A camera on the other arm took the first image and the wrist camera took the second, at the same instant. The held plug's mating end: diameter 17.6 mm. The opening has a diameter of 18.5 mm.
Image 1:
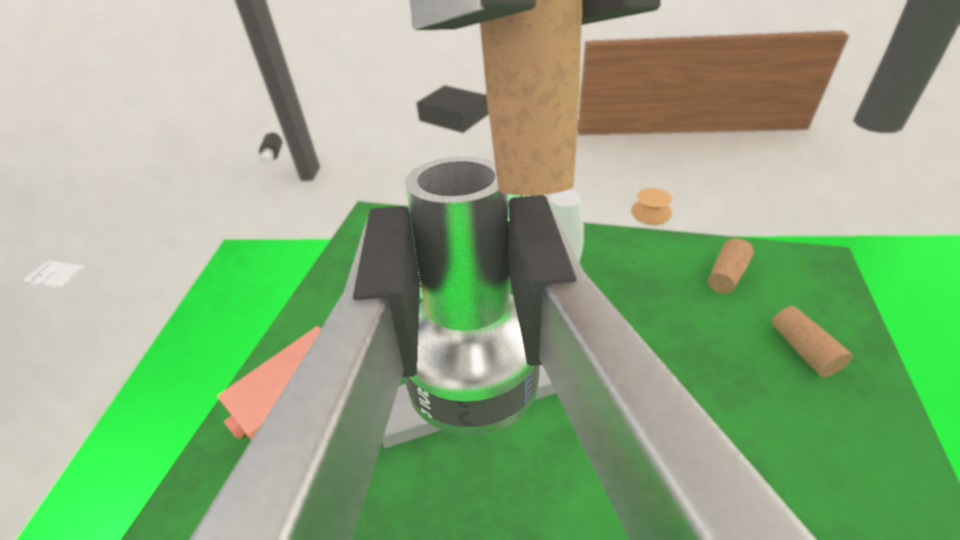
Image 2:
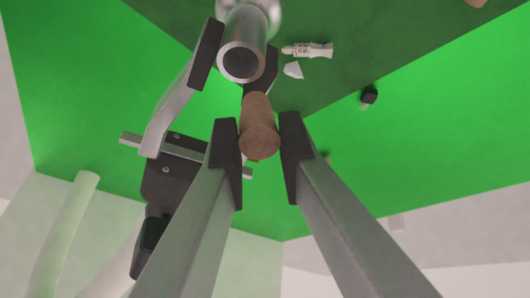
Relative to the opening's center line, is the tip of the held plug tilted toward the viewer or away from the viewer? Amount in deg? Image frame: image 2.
15 deg away
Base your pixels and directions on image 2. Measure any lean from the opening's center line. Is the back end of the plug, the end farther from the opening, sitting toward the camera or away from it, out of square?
Toward the camera
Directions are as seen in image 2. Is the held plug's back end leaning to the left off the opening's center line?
no
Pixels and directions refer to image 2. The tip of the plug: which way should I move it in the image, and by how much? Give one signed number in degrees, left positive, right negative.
-4°
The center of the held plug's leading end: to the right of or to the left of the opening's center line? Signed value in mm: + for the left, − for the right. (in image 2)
-10.1
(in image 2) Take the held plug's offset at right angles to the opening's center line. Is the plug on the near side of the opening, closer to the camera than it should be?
No
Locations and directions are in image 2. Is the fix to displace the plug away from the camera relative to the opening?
No
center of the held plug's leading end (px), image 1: (535, 187)
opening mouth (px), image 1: (456, 177)
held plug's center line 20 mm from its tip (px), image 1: (532, 81)
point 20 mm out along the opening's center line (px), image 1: (449, 90)
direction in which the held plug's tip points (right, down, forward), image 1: [0.07, 0.93, 0.36]
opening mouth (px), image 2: (241, 63)
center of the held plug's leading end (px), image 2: (255, 103)
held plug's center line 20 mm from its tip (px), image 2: (257, 123)
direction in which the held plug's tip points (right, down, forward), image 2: [-0.07, -0.61, 0.79]
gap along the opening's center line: 4.7 mm
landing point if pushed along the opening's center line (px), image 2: (256, 98)
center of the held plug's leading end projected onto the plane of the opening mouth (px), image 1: (535, 207)
